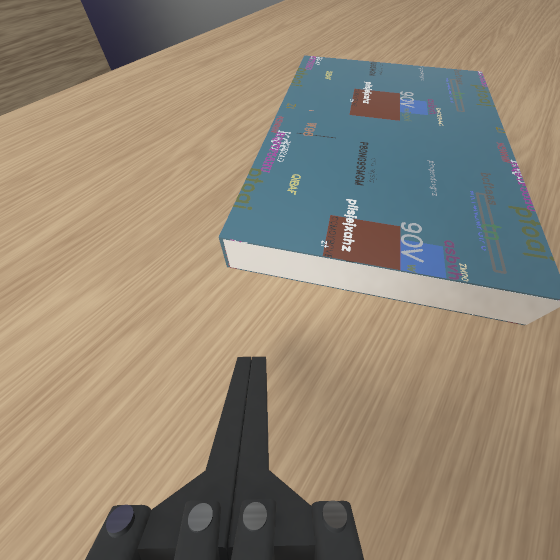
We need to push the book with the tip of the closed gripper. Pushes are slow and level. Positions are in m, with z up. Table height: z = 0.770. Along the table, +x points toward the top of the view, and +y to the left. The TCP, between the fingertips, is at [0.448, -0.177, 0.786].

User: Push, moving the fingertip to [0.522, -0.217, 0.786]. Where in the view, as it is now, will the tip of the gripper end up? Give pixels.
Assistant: [335, 225]

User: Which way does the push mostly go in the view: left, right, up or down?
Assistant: up

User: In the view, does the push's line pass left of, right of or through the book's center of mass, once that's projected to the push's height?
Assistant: Through it

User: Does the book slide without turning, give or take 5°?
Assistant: Yes
